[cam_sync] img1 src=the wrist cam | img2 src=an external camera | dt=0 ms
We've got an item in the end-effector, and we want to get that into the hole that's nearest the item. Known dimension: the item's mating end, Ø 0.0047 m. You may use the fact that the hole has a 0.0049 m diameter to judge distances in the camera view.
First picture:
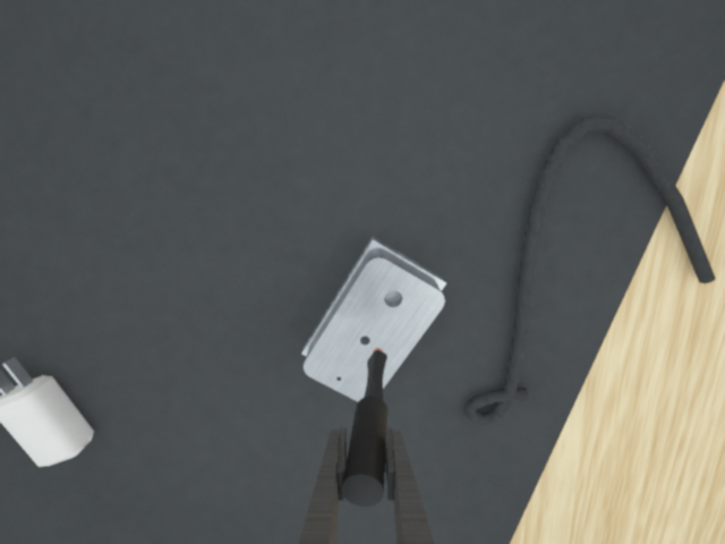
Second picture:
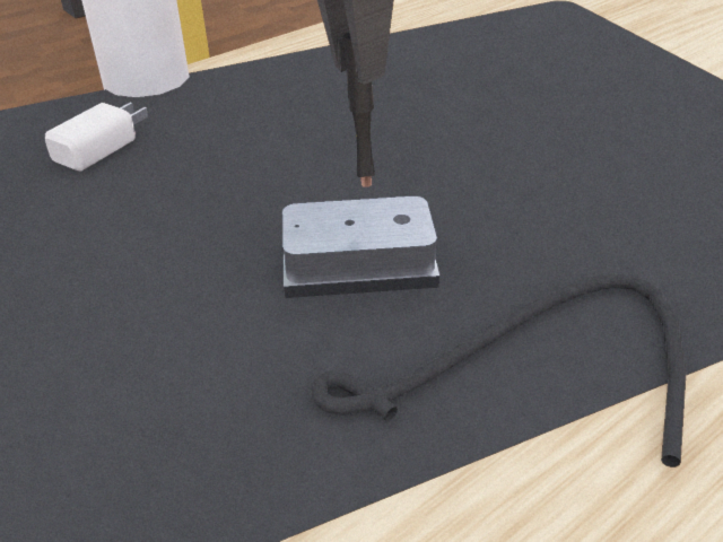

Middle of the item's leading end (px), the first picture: (378, 352)
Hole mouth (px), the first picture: (365, 340)
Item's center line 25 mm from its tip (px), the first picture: (374, 387)
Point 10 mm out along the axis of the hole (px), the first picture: (364, 351)
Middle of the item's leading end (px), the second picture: (366, 184)
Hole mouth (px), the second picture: (349, 222)
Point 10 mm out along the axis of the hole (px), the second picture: (348, 205)
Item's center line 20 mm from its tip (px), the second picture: (363, 144)
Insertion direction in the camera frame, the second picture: [0.02, 0.77, 0.63]
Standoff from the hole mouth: 21.7 mm
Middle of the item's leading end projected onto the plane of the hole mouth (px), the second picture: (367, 223)
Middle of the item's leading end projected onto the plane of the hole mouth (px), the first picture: (377, 328)

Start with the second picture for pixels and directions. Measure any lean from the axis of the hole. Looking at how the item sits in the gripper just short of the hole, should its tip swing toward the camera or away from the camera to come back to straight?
Its tip should swing 4° away from the camera.

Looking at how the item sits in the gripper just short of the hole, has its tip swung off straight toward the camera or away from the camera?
Its tip has swung 4° toward the camera.

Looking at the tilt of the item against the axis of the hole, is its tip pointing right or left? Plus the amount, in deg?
2° right

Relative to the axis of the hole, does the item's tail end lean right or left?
Left

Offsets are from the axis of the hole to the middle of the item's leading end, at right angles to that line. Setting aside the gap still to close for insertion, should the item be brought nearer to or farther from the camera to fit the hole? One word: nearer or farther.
farther

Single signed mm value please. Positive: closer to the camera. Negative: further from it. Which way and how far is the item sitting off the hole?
1.0

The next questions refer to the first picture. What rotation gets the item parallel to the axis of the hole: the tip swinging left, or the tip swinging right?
Left

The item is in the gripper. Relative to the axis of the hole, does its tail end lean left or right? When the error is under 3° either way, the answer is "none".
Left
